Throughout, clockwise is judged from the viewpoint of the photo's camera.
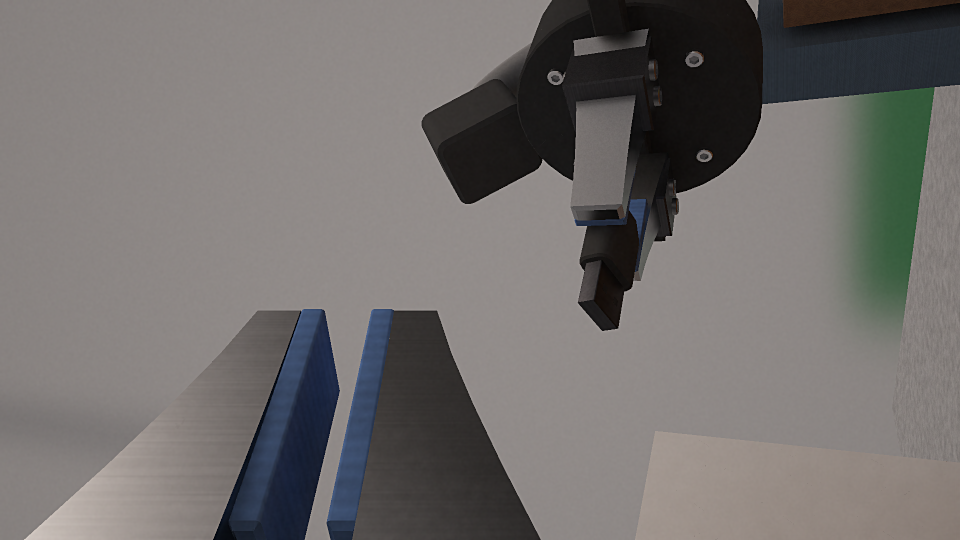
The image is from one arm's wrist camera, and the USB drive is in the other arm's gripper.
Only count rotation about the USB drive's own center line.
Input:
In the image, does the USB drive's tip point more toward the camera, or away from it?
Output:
Toward

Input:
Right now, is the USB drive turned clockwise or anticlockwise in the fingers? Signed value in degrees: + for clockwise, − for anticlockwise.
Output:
-17

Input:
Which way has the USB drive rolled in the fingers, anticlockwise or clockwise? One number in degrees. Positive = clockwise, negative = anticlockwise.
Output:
-17
